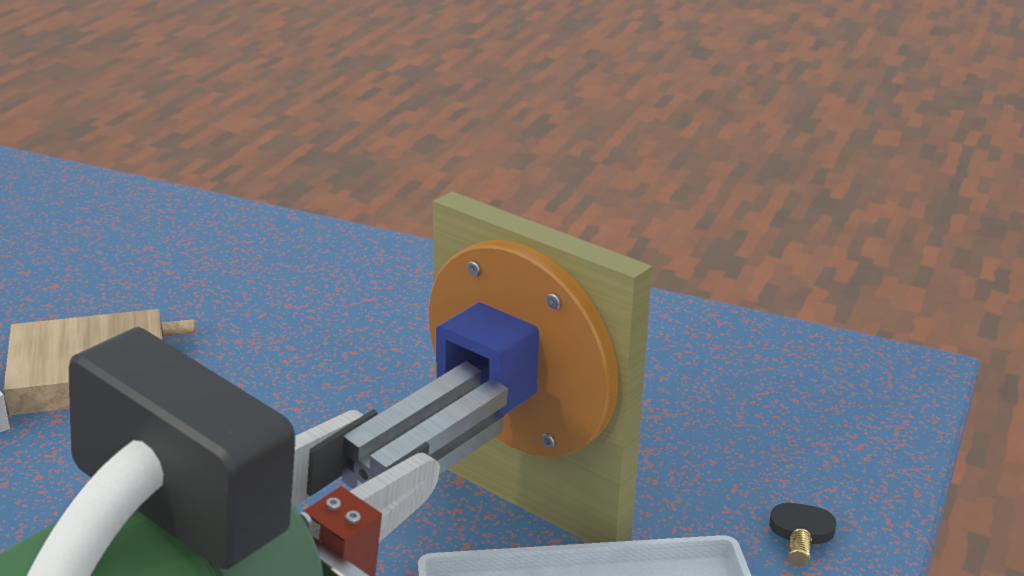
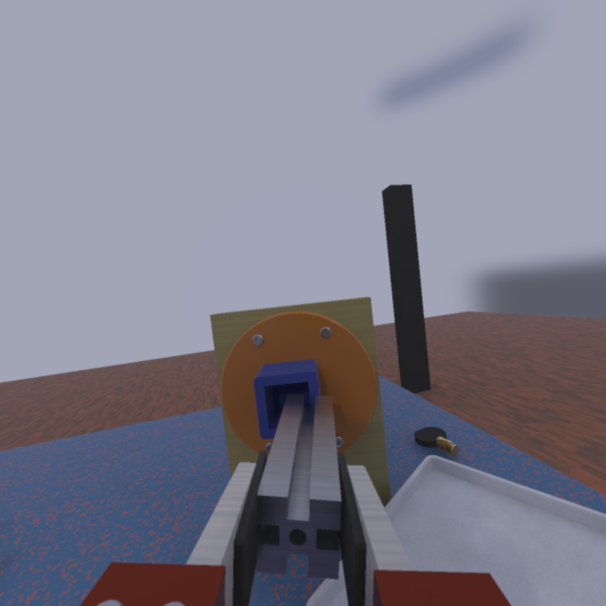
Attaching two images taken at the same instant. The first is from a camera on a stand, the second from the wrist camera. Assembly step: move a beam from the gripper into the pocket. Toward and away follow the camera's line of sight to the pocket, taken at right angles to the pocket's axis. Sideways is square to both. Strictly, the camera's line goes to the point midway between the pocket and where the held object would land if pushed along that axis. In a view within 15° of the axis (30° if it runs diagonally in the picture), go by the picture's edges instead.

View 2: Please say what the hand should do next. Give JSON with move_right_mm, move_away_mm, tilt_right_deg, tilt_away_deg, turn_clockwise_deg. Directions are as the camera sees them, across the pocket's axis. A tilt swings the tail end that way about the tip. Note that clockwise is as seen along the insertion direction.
{"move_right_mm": -10.0, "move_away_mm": -3.3, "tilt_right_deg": 2, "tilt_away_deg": -2, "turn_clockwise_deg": -8}
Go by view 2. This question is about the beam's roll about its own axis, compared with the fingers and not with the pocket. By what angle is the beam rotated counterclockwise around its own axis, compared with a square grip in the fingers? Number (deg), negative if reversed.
0
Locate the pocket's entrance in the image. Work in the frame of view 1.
[467, 373]
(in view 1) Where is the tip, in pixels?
[484, 396]
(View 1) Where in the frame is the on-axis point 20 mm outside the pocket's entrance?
[429, 397]
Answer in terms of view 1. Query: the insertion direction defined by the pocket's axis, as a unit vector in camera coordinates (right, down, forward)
[0.63, -0.37, 0.69]
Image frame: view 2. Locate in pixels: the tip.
[309, 416]
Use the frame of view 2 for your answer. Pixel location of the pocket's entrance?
[288, 405]
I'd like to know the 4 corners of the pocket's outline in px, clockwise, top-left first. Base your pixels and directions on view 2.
[263, 386], [308, 381], [313, 425], [269, 429]
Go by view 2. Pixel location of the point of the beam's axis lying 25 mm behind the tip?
[306, 450]
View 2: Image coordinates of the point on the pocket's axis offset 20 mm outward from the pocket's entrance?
[284, 427]
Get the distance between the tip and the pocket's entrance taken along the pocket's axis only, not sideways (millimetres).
1
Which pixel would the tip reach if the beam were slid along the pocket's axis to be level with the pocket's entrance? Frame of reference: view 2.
[309, 415]
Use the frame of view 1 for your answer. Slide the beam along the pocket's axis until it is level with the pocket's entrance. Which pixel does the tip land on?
[486, 395]
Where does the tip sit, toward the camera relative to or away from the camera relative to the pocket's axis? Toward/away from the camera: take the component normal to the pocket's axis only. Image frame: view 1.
toward
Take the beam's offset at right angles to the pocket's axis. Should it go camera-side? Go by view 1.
No.
